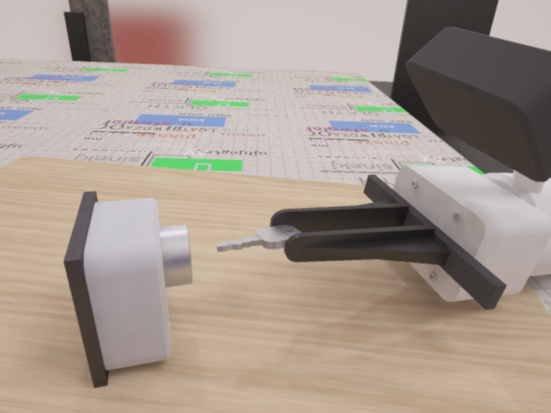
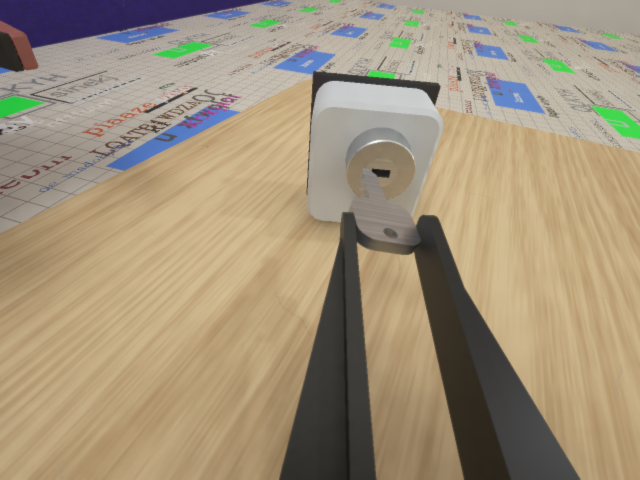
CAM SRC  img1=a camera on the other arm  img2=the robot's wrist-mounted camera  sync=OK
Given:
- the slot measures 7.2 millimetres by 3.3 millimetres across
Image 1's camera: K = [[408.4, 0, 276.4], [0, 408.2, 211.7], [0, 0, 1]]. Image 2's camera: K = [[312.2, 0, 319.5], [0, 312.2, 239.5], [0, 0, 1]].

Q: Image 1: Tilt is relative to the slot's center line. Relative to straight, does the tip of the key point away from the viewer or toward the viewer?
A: toward
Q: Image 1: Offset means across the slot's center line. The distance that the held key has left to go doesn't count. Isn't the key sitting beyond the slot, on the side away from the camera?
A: No
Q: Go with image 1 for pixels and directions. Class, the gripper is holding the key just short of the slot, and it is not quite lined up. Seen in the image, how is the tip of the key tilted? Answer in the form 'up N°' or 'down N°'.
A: down 4°
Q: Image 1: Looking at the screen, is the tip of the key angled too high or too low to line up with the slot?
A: Too low
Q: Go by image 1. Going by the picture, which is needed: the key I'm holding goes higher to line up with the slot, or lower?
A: lower
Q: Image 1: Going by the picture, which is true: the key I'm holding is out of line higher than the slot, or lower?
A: higher
